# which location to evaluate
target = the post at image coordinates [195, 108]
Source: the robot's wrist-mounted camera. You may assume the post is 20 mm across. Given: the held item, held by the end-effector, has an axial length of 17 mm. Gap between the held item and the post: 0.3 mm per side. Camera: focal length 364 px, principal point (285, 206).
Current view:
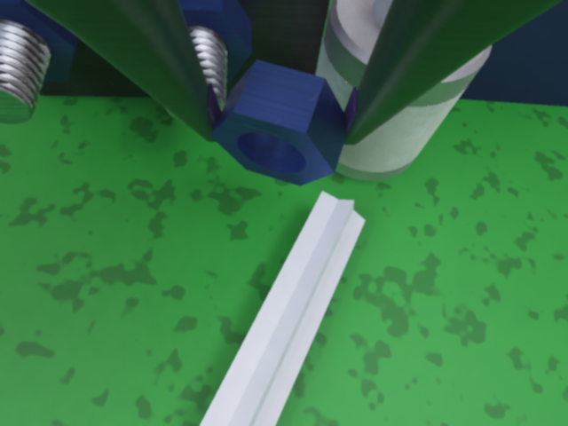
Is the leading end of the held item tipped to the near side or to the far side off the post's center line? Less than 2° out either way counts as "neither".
Near side

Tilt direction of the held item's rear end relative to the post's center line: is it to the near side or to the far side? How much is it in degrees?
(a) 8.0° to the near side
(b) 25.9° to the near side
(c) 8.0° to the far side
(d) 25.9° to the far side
c

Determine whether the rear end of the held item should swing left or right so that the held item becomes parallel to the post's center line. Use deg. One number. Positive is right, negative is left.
20.4

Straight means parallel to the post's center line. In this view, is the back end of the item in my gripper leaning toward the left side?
Yes

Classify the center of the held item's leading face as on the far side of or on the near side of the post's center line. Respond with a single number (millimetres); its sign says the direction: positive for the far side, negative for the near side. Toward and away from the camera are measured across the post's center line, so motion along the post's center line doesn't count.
-11.9

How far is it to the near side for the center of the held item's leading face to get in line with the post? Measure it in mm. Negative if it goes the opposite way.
-11.9
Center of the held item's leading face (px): (290, 105)
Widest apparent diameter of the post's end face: 58 px
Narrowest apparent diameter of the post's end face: 37 px
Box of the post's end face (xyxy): [166, 88, 223, 125]
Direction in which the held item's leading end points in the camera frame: [0.31, -0.89, 0.33]
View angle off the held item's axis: 56.2°
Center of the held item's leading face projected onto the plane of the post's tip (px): (288, 85)
